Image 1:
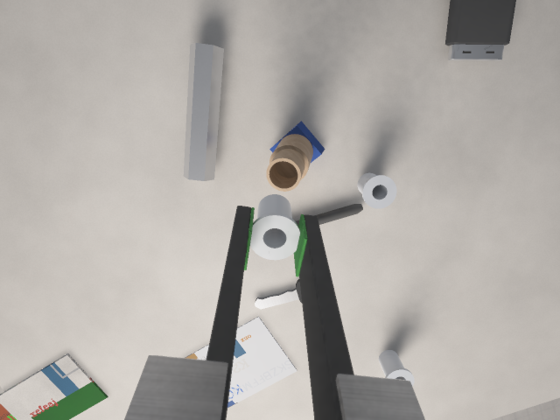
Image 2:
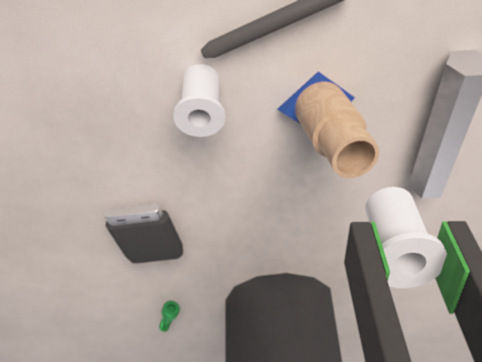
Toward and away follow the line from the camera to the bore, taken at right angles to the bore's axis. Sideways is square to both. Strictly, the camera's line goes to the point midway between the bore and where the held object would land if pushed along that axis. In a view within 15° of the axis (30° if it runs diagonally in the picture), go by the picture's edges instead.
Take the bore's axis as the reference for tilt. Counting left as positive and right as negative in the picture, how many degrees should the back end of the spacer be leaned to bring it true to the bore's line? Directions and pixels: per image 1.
10.9°

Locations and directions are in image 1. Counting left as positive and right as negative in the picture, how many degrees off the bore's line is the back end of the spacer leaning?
-10.9°

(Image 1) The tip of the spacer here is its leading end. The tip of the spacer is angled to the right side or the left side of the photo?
It is angled to the left side.

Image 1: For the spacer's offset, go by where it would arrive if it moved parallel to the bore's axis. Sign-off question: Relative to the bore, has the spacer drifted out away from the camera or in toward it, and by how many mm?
Out away from the camera, 3 mm

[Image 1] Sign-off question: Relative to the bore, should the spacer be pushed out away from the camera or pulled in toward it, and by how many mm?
In toward the camera, 3 mm

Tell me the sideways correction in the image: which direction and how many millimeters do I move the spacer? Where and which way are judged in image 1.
Left, 3 mm
